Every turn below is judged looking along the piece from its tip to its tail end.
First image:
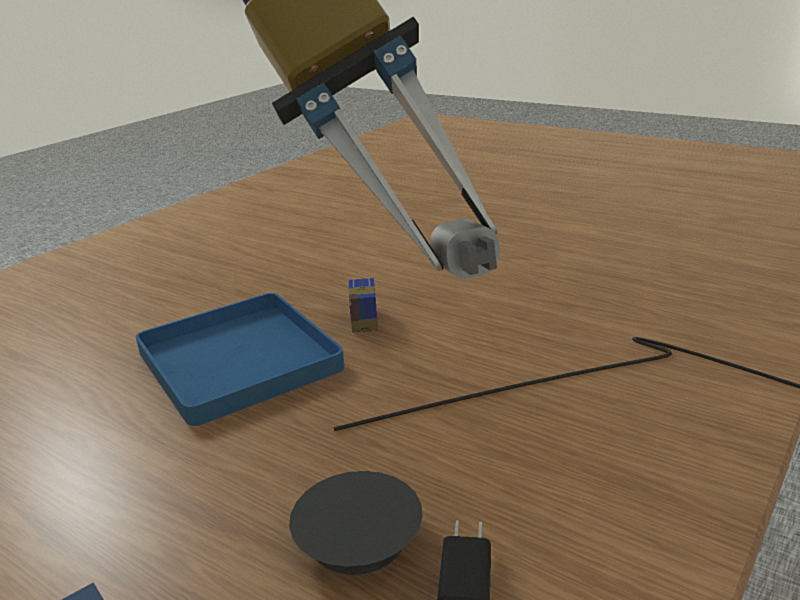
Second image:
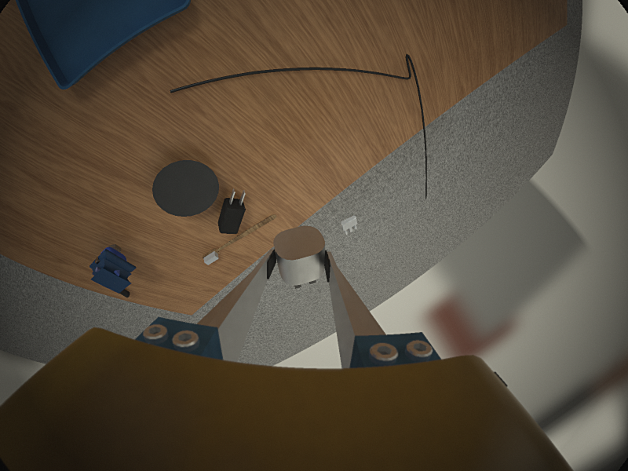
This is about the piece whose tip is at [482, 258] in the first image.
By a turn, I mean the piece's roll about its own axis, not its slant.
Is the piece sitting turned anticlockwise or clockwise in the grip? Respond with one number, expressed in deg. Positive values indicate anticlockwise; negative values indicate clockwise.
-21
